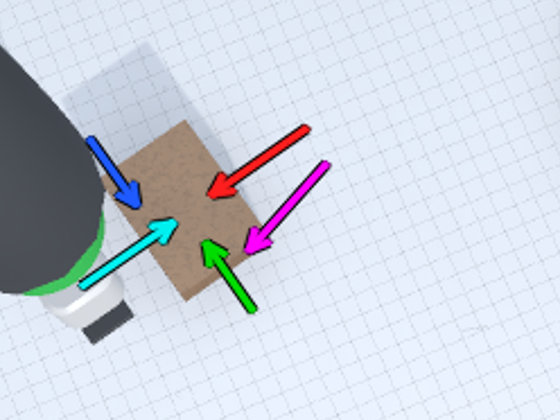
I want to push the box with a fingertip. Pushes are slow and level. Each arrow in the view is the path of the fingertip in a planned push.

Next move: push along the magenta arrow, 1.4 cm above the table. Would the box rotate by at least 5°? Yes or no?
Yes
